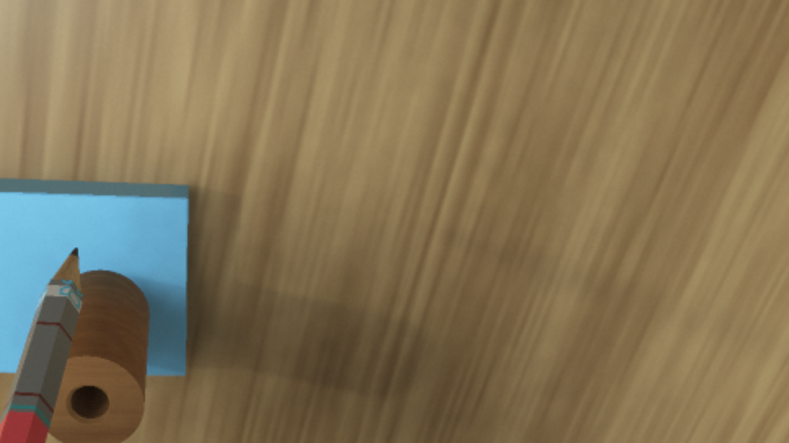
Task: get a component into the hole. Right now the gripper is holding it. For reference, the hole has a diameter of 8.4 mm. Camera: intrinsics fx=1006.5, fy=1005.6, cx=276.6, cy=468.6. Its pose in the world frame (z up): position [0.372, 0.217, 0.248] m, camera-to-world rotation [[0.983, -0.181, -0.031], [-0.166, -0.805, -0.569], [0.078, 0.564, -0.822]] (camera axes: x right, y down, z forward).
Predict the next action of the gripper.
Swing the component's tail end 2° right and 8° towards the camera, pivoting on its leading end. Shift the component 8 mm right and 36 mm away from the camera. Then guide it straight in.

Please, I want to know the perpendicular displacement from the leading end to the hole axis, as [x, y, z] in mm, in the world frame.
[-7.7, -36.4, 0.0]

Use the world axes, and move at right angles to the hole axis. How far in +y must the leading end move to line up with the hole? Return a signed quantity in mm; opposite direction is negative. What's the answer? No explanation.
-36

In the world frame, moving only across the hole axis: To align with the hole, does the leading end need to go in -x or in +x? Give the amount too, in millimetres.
8 mm -x

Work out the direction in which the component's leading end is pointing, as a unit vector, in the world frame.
[0.10, 0.12, -0.99]
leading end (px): (76, 249)
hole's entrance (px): (89, 404)
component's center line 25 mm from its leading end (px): (55, 321)
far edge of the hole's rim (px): (86, 420)
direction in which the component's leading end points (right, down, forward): [0.00, -0.67, 0.74]
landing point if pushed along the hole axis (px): (77, 242)
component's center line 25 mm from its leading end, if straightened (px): (63, 304)
